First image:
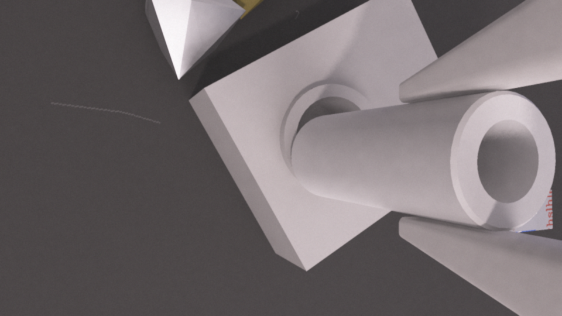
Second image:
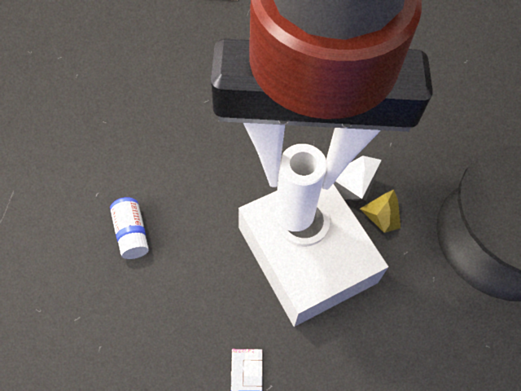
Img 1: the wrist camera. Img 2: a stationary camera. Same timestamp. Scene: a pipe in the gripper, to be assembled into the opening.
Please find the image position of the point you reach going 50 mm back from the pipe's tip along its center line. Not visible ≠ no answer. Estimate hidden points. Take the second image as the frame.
(300, 183)
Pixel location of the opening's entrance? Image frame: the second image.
(303, 219)
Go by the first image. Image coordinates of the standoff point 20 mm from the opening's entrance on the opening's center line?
(362, 135)
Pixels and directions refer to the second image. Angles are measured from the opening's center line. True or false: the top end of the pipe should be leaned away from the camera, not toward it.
True
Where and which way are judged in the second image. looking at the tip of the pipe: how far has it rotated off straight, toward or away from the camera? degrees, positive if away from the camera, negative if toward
+3.2°
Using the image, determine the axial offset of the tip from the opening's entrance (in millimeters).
2.4 mm
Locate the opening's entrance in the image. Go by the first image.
(335, 138)
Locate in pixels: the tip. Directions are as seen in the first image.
(328, 156)
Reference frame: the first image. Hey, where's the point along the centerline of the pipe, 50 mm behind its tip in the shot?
(419, 158)
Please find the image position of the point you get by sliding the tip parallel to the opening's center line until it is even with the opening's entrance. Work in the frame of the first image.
(325, 156)
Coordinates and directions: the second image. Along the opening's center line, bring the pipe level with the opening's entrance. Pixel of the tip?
(294, 214)
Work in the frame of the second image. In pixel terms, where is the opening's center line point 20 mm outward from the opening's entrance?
(306, 207)
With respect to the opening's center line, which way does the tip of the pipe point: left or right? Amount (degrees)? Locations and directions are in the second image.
Right, 0.7°
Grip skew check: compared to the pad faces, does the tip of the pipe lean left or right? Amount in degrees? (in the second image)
Right, 1.2°
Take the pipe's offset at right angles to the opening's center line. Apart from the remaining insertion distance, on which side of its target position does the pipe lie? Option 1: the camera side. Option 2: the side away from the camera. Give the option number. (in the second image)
2
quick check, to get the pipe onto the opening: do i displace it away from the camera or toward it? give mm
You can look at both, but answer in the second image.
toward the camera, 2.5 mm
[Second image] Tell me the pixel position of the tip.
(295, 213)
